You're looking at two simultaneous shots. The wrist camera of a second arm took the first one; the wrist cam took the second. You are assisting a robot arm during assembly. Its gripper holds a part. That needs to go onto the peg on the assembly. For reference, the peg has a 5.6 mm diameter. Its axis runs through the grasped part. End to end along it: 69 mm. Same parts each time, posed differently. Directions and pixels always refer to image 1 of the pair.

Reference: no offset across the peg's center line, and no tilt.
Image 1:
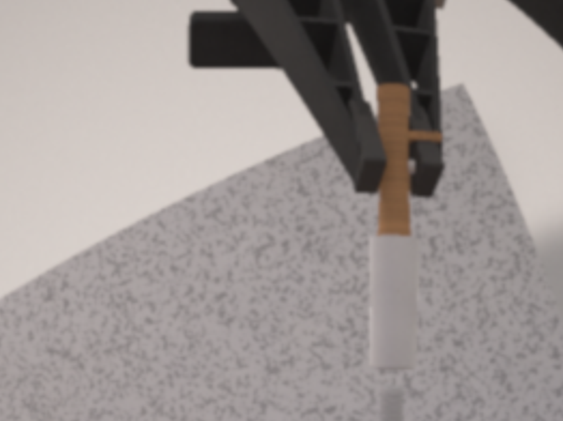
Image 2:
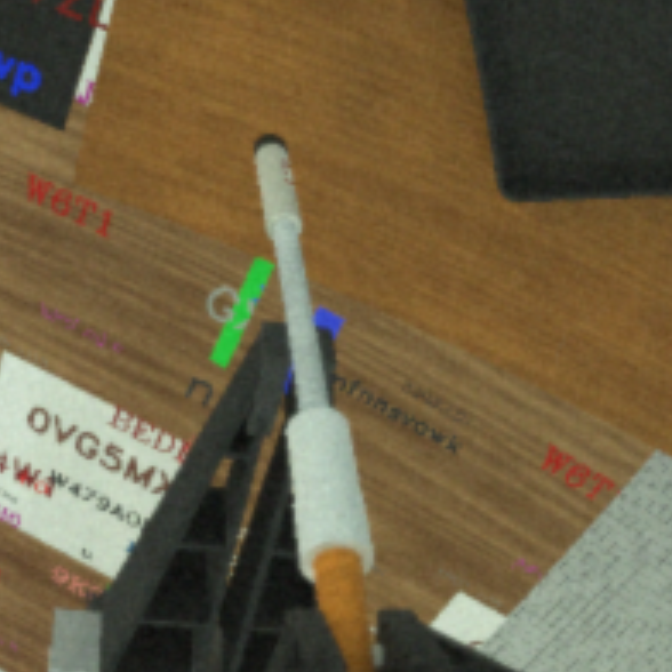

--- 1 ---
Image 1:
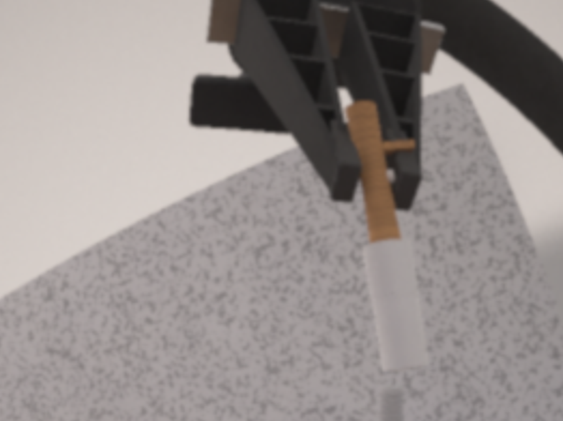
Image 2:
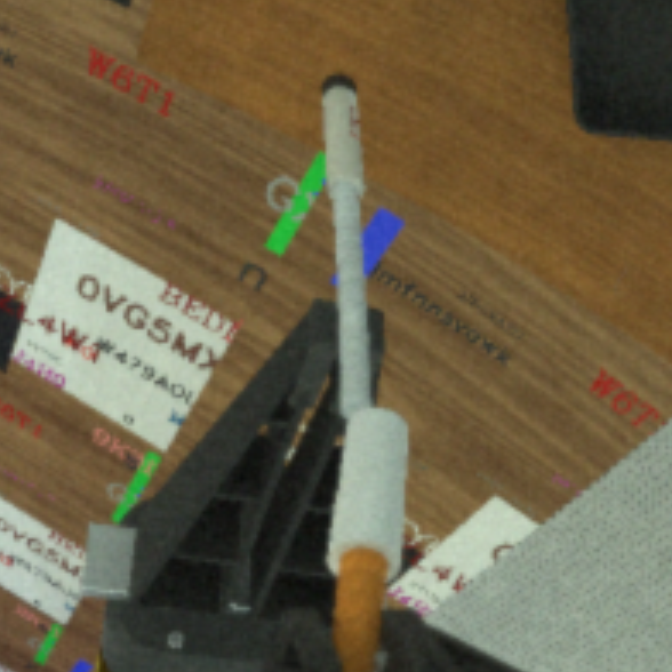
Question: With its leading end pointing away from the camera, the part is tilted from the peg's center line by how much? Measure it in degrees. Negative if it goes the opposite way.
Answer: -6
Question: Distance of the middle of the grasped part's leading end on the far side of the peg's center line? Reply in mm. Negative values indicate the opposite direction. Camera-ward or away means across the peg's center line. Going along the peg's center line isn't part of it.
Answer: 2
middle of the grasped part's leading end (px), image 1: (406, 369)

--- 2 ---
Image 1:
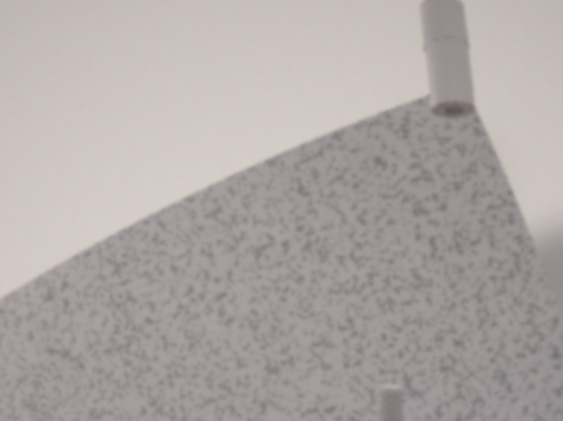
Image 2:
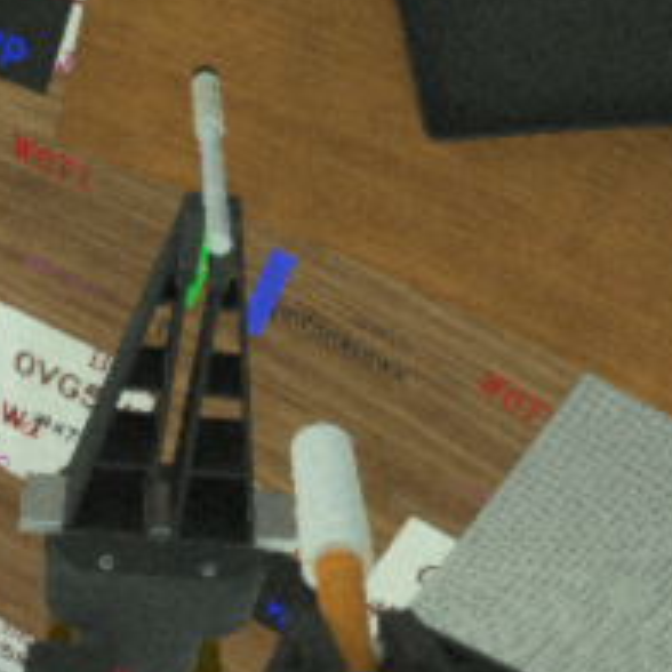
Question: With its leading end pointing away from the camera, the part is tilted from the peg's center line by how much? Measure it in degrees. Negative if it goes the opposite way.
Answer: -4
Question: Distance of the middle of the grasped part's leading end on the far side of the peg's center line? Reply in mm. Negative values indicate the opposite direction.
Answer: 6
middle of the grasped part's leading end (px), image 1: (453, 110)

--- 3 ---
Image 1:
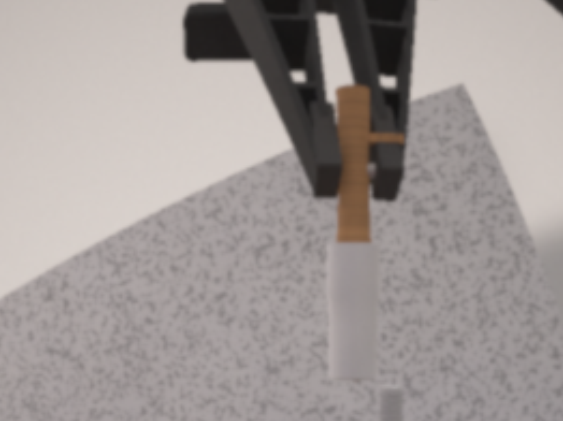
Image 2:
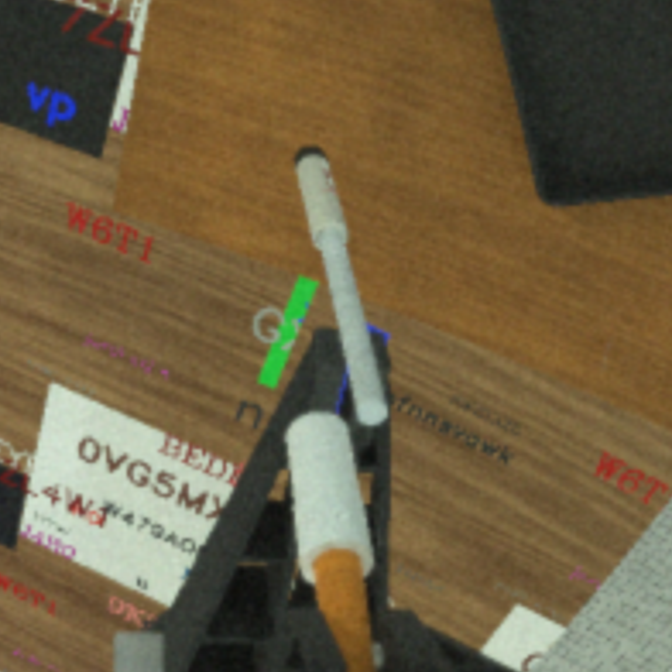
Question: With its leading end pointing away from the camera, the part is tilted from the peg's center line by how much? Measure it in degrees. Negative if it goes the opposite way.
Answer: 0
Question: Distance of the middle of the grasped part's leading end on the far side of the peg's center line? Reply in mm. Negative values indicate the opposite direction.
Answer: -5
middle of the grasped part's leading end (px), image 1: (352, 377)

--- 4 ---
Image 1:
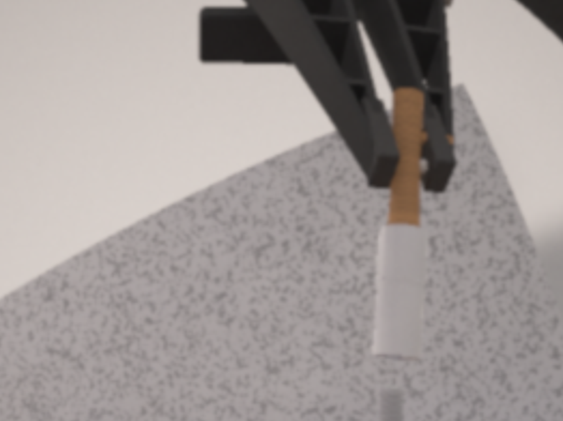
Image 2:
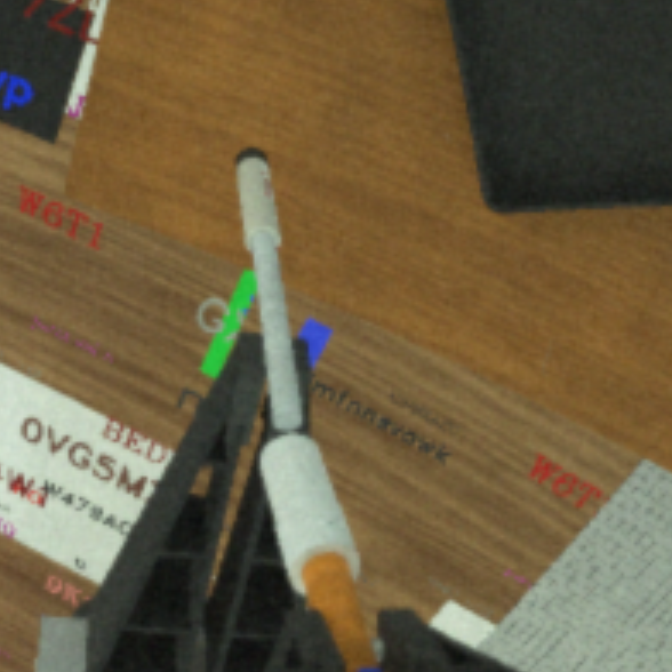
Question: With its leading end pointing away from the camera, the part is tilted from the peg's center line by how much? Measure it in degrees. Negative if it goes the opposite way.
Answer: -10
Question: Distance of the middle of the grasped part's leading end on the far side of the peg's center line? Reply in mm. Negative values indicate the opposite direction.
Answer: -3
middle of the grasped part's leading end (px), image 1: (396, 358)

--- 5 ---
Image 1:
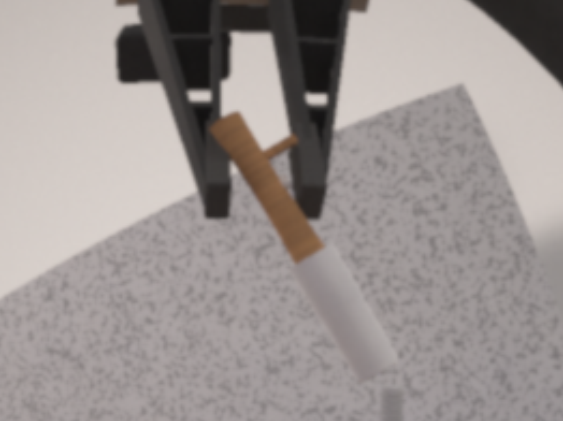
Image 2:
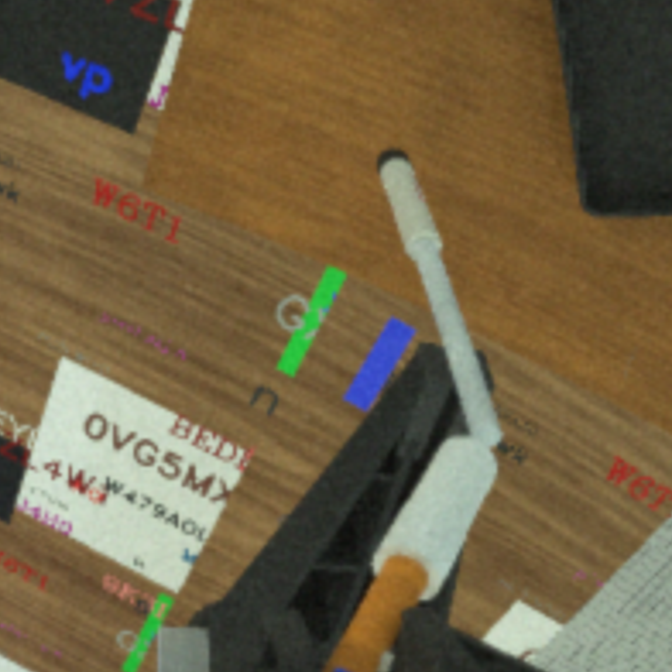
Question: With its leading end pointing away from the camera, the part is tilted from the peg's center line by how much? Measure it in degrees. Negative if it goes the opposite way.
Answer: 8
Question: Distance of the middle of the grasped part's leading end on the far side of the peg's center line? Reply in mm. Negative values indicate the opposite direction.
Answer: -3
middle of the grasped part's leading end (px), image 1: (377, 369)
